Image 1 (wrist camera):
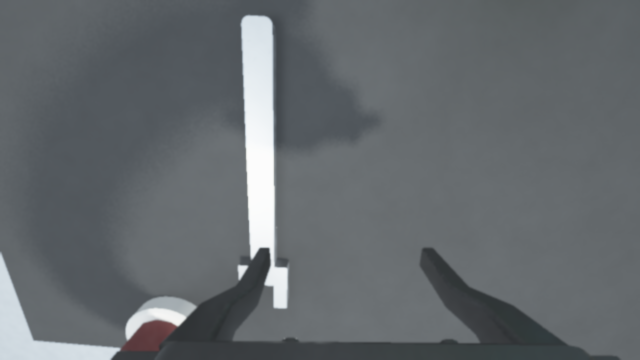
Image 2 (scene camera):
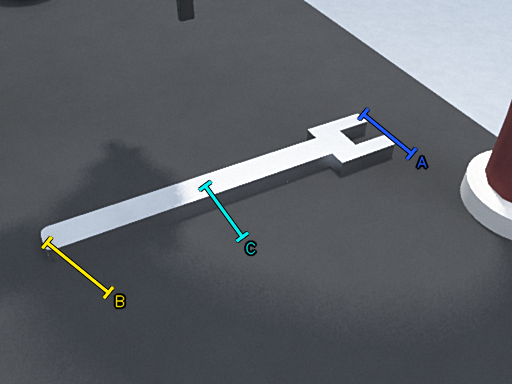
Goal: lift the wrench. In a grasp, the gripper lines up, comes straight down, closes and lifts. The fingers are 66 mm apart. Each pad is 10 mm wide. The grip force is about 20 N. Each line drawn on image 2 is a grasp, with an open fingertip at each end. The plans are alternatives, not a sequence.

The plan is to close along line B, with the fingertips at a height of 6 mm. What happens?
A finger hits the wrench on the way in.

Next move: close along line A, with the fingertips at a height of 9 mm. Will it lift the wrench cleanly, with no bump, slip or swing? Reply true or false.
false

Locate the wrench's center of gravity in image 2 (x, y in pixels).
(245, 178)
